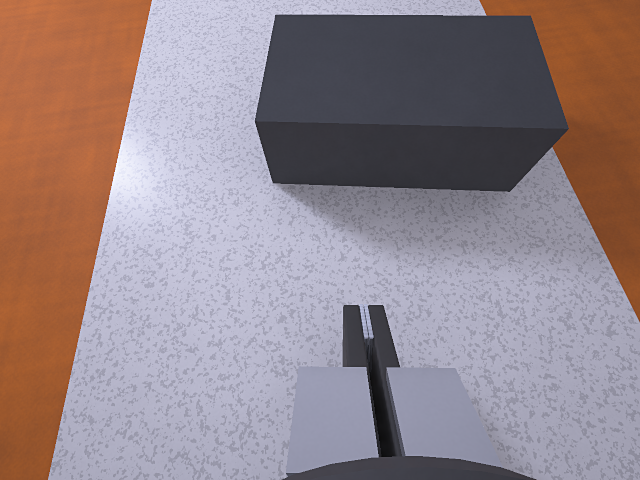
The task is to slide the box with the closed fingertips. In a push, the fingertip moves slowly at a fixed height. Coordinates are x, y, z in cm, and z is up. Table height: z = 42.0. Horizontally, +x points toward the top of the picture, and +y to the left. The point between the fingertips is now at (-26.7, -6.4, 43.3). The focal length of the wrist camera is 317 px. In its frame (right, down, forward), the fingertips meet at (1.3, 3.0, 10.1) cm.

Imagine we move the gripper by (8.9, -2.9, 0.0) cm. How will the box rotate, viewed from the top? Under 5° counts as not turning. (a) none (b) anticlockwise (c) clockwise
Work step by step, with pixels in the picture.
The push goes from (362, 333) to (418, 120).
In the picture, it goes mostly up.
The center of mass is at (394, 104). Projected to the push's height, it's at (392, 115).
The push's line passes right of the center of mass.
Pushing up, right of the center of mass, turns it counterclockwise.
Answer: b

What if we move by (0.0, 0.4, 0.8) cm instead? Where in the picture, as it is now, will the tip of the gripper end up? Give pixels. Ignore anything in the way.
(351, 329)

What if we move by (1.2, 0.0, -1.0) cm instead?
(357, 304)

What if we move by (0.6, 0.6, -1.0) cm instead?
(342, 320)

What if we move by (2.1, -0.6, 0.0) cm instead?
(376, 270)
